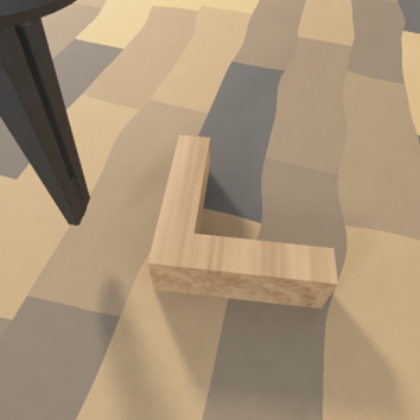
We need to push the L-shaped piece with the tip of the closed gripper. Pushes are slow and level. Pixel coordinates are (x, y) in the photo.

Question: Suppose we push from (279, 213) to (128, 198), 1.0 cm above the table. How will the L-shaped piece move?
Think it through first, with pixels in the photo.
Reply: In the photo, it goes mostly left.
The center of mass is at (214, 233).
The push's line passes above the center of mass.
Pushing left, above the center of mass, turns it counterclockwise.
Answer: It slides, and turns counterclockwise by about 25° (seen from above).
